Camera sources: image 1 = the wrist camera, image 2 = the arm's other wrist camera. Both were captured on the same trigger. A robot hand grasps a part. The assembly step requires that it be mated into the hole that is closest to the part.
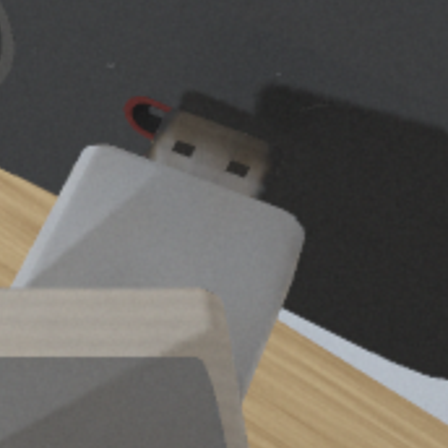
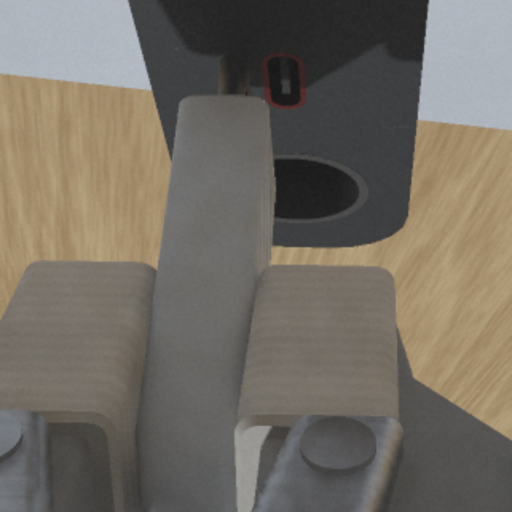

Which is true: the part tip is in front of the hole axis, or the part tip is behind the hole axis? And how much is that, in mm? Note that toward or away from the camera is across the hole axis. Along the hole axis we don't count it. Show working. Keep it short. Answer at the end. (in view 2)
View 2: tip at [236, 82], hole at [284, 81]
View 1: tip at [224, 135], hole at [188, 136]
Let g be the gap along the axis, d the offset away from view 2's camera, and s the offset to the right in view 2
s ≈ -4.4 mm
In view 2 it looks 0.3 mm out along the axis: 0.84 g + 0.54 d + 0.01 s = 0.3
In view 1 it looks 1.9 mm across the axis (right is positive): -0.99 d + 0.14 s = 1.9
Solving: g = 2.0 mm, d = -2.5 mm
Answer: 2.5 mm in front
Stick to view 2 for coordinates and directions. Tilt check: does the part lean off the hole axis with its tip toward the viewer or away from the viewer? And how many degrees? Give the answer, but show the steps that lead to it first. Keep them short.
If it were straight, the part would be seen about 58° from end-on
It's seen about 51° from end-on
Its tail end leans 58 - 51 = 7° toward the viewer, so its tip points away from the viewer
Answer: 7 deg away
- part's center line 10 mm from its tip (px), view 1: [173, 245]
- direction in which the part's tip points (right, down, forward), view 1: [0.45, -0.63, 0.63]
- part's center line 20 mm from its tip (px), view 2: [217, 272]
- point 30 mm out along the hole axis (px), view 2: [262, 391]
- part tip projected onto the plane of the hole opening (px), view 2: [238, 62]
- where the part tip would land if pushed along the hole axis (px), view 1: [237, 115]
